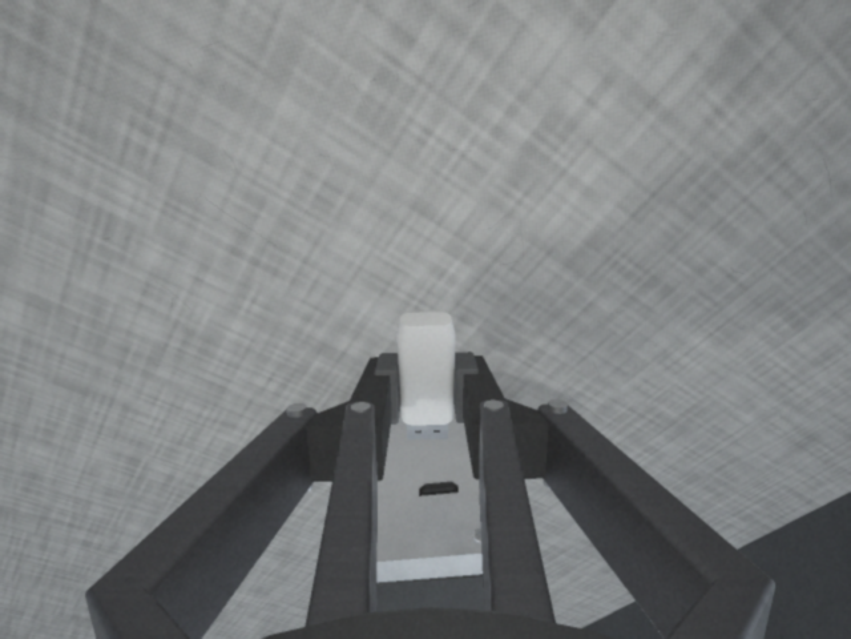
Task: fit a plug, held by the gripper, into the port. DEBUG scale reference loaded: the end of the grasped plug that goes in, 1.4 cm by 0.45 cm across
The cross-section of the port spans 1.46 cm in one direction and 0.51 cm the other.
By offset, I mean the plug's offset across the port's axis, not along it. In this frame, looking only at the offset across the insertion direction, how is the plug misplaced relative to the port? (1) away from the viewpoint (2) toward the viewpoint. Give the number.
1

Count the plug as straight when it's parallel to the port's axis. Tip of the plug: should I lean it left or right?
Right.
